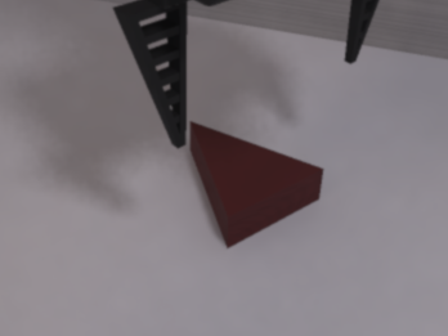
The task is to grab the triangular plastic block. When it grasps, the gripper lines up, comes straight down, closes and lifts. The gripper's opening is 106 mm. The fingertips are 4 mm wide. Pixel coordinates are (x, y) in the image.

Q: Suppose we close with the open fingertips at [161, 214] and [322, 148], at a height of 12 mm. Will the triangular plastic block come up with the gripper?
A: Yes
